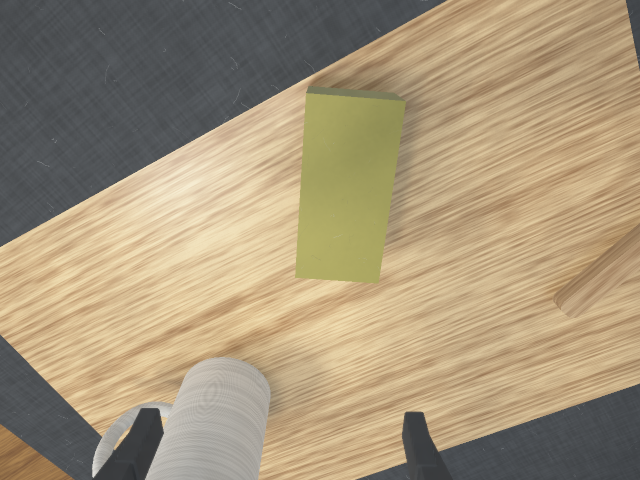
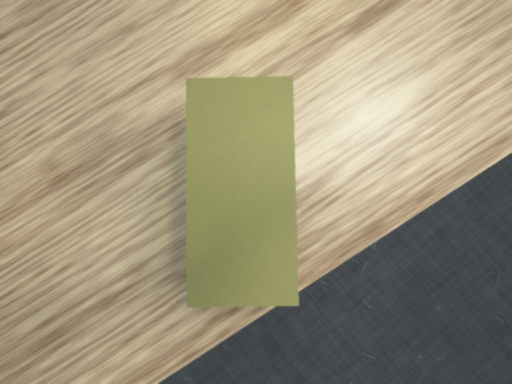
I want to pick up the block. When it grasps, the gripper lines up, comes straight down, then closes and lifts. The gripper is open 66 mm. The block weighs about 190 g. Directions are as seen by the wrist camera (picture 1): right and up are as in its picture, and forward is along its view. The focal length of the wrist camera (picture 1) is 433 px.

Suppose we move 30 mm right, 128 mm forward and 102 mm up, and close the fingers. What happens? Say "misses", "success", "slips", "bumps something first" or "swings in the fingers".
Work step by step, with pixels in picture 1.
Open fingertips: (296, 148) and (412, 149)
Their height above the table: 17 mm
Way in: clear.
The fingers overlap it by 23 mm from their tips.
Width at the pads: 50 mm
Once gripped, the pads press on it about 5° from head-on.
Weight: about 190 g
Center of mass: (344, 186), 21 mm horizontally from the middle of where it's gripped
The pads can hold that.
Answer: success
